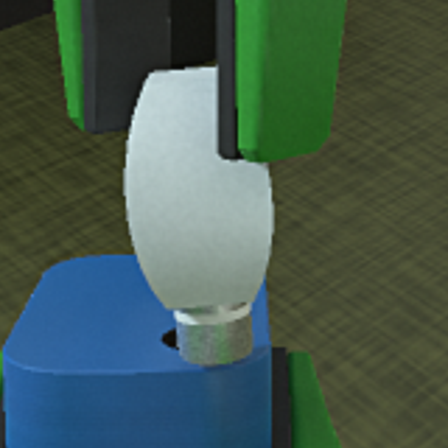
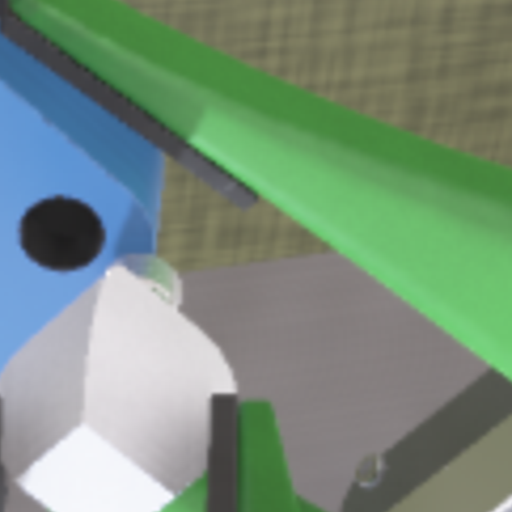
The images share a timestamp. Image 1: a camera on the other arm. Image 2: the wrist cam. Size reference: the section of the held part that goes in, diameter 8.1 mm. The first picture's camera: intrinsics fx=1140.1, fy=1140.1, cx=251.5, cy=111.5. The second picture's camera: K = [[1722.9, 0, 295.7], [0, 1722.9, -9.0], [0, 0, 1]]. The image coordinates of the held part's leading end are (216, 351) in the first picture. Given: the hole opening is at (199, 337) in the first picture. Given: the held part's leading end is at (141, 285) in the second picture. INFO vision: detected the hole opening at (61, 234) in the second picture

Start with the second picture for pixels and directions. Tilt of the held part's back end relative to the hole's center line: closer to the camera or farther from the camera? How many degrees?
3° farther
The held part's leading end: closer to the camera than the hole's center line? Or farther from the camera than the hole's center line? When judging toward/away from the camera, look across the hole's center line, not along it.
farther
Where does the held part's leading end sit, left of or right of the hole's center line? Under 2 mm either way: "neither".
right
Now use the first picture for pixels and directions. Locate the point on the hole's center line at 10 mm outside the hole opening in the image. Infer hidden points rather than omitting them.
(198, 254)
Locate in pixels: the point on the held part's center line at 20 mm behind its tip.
(199, 171)
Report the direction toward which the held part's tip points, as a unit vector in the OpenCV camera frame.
[0.09, 0.99, 0.14]
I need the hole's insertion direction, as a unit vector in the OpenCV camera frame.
[0.00, 0.99, 0.16]
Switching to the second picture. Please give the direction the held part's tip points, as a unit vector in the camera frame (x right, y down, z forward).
[0.05, -0.41, 0.91]
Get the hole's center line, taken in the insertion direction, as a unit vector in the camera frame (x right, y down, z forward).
[-0.02, -0.37, 0.93]
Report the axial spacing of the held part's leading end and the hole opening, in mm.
2
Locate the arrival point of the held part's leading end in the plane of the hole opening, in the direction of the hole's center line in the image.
(142, 276)
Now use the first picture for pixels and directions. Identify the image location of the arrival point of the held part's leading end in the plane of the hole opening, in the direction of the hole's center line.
(216, 367)
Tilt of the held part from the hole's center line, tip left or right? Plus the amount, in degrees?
5° right
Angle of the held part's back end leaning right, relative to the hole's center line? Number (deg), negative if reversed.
-5
